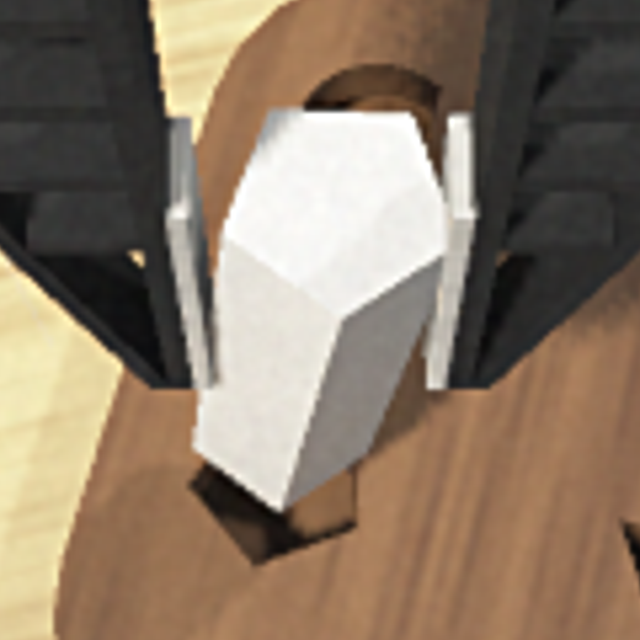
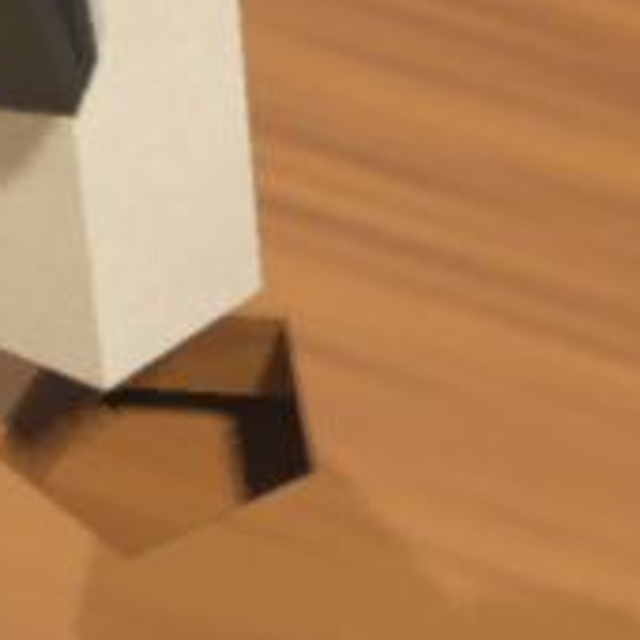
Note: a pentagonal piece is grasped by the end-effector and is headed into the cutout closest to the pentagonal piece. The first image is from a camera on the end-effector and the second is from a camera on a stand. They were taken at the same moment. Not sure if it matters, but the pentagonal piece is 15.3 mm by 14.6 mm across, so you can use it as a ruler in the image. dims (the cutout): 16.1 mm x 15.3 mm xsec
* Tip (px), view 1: (280, 423)
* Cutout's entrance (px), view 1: (280, 479)
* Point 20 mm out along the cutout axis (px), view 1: (276, 407)
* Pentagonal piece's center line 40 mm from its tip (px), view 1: (327, 251)
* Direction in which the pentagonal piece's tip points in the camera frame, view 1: [-0.10, 0.35, 0.93]
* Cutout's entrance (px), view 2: (160, 416)
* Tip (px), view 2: (96, 268)
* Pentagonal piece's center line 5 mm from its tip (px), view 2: (87, 192)
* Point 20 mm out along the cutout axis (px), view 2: (103, 147)
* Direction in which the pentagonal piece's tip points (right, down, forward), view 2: [0.02, 0.73, 0.68]
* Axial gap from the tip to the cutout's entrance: 10.9 mm
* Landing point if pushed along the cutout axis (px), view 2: (128, 410)
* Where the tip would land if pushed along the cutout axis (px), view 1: (282, 462)
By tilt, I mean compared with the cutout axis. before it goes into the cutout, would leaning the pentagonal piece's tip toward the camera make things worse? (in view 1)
no
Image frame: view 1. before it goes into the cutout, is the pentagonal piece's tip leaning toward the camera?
no
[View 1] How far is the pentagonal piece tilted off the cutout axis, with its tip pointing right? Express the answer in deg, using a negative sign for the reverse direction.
-5
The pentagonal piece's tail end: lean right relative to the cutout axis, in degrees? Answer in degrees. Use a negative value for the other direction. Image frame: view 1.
5
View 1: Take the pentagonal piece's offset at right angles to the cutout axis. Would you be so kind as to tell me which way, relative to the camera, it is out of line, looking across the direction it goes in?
Away from the camera
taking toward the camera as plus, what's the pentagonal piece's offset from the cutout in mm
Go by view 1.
-1.7 mm
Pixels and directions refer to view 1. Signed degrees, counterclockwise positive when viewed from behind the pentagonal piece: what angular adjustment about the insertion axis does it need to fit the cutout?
-15
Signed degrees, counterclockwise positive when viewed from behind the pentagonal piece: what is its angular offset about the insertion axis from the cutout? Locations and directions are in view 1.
+15
